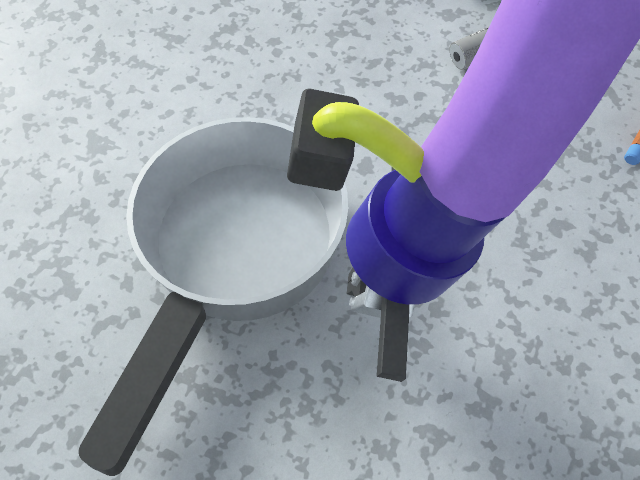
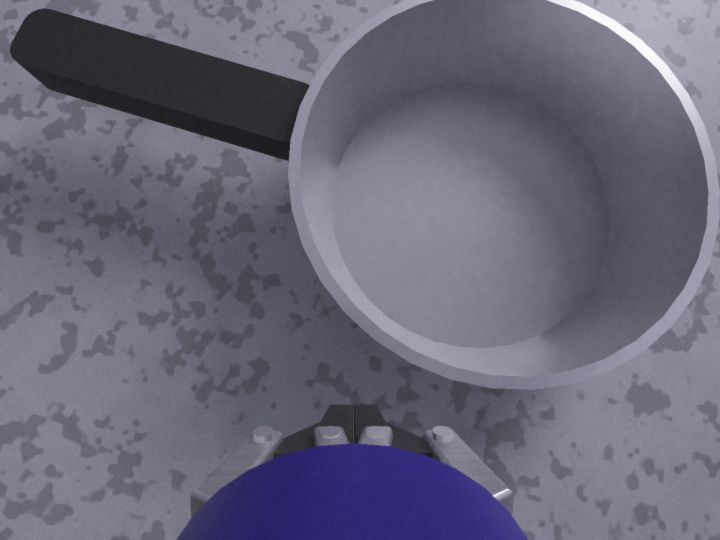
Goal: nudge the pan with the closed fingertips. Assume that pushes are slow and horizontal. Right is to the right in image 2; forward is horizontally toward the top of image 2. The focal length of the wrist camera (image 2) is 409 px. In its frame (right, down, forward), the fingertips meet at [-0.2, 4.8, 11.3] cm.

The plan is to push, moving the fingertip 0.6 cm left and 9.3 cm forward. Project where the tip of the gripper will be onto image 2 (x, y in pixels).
[336, 134]

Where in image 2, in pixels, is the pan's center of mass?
[458, 191]

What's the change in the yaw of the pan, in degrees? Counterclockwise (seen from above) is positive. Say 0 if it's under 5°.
-37
